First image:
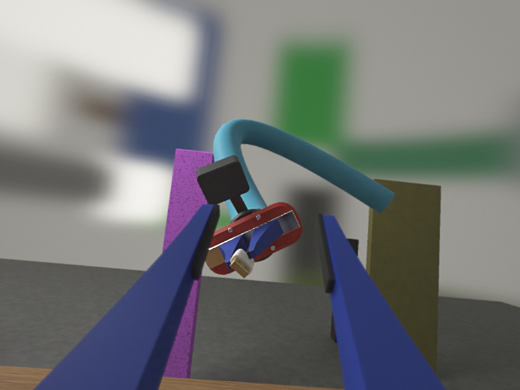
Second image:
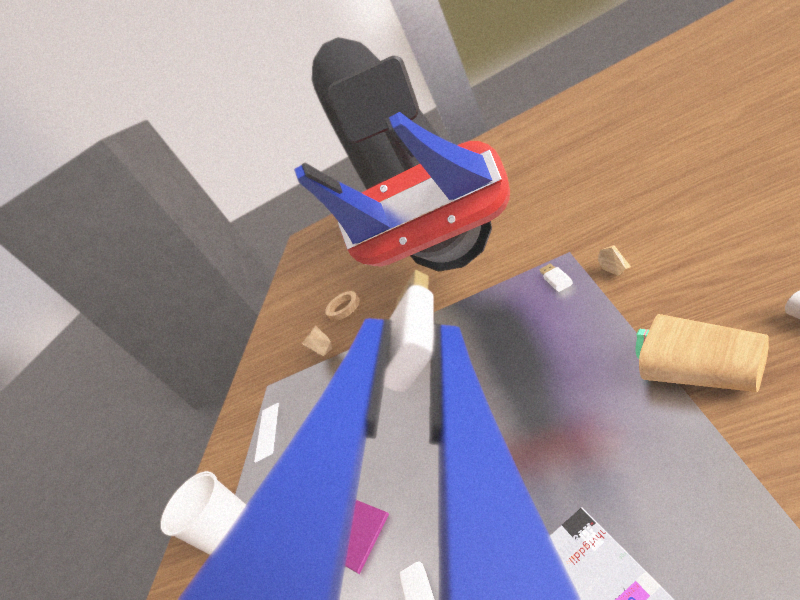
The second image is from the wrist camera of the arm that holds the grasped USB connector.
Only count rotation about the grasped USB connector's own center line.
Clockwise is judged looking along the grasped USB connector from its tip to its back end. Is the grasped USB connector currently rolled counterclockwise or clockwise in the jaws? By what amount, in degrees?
Counterclockwise, 24 degrees
